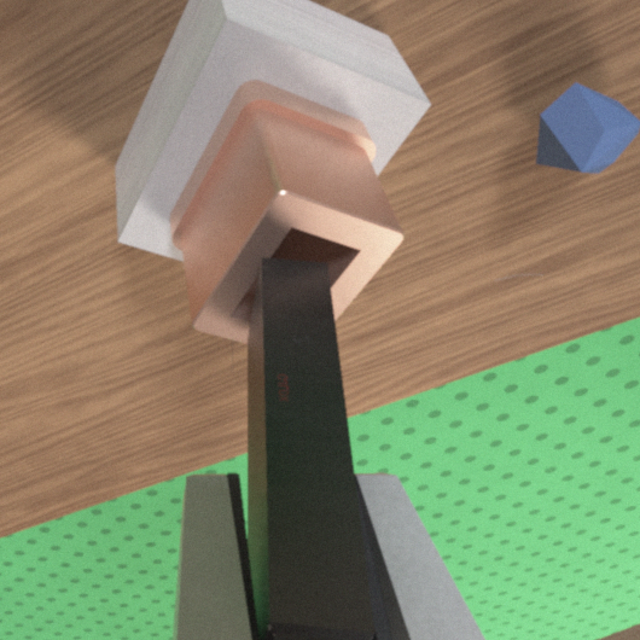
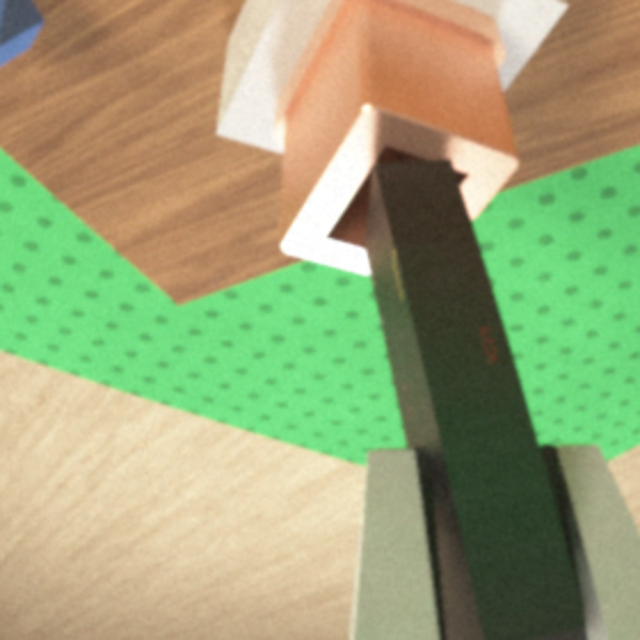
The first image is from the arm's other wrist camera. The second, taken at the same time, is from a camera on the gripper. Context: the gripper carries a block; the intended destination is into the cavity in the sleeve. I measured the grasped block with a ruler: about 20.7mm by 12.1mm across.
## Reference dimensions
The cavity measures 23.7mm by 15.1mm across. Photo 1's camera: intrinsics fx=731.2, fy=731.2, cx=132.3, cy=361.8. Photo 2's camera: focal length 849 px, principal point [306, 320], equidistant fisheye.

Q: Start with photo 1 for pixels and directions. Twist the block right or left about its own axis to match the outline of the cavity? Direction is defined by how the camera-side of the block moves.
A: Right

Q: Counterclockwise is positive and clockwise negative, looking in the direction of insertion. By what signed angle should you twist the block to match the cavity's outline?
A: -22°

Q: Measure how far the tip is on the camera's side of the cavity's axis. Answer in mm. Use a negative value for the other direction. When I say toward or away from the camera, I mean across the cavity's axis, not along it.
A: -2

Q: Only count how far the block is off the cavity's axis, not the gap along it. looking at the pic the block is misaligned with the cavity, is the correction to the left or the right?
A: to the right

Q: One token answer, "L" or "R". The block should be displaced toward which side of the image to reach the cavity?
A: R

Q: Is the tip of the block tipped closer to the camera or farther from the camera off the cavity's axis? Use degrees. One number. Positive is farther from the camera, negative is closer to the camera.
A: 5

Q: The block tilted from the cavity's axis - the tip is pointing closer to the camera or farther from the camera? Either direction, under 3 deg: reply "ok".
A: Farther
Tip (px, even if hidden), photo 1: [285, 300]
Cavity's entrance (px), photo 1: [292, 284]
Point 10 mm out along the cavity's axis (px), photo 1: [302, 320]
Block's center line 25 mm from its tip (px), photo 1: [290, 393]
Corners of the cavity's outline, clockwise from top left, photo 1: [291, 227], [361, 250], [294, 334], [229, 316]
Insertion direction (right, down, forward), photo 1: [-0.04, -0.74, 0.67]
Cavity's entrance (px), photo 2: [394, 207]
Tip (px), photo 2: [404, 201]
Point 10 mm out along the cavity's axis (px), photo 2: [398, 254]
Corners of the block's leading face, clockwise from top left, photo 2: [377, 163], [444, 158], [428, 235], [368, 241]
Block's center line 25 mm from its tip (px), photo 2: [439, 333]
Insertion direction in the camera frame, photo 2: [0.01, -0.82, 0.58]
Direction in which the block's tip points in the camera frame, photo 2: [-0.14, -0.83, 0.53]
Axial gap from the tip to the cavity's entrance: 1 mm
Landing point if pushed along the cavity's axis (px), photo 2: [404, 195]
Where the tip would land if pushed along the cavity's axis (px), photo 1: [284, 295]

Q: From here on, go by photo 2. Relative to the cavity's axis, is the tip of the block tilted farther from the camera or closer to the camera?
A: Closer

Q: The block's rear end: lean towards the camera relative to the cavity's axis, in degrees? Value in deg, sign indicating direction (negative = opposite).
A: -4
